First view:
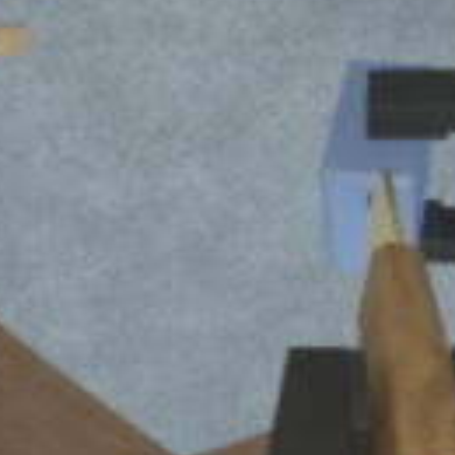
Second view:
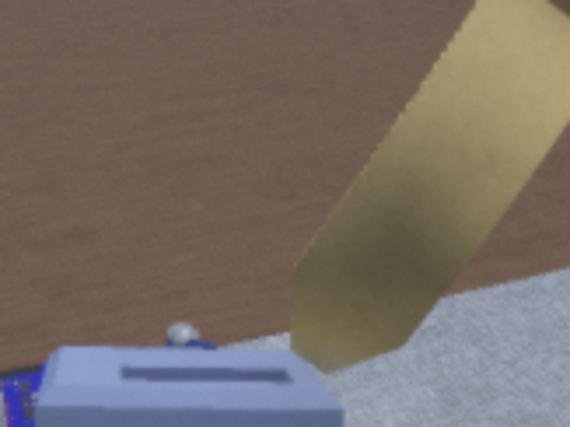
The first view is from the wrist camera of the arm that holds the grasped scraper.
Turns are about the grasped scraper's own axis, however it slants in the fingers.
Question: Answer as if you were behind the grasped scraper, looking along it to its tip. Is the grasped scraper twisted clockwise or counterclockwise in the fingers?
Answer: clockwise
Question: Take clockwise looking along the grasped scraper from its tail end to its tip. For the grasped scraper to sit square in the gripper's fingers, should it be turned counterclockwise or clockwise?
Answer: counterclockwise
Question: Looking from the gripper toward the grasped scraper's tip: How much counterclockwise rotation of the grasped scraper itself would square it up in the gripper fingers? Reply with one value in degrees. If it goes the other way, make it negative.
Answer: 11.8
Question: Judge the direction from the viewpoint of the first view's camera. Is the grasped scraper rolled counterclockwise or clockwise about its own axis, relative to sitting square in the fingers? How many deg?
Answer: 11.8° clockwise
